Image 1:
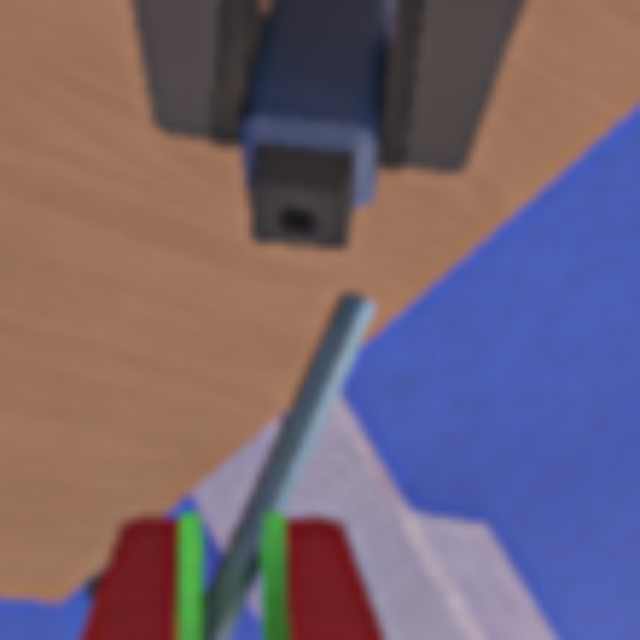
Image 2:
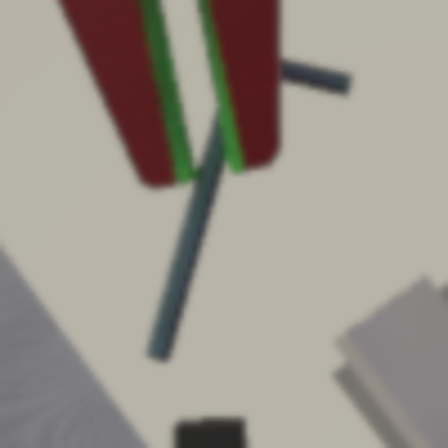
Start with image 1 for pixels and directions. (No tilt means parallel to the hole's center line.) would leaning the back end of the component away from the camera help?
no
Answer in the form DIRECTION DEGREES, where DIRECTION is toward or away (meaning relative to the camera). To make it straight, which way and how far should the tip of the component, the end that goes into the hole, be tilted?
away 17
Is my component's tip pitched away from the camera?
No.
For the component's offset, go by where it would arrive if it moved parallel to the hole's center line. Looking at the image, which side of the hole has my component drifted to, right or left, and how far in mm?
Right, 5.7 mm
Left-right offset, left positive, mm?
-5.7 mm
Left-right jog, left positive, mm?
5.7 mm
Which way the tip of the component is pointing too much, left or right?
It points too much to the right.
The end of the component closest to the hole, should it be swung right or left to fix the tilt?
It should be swung left.
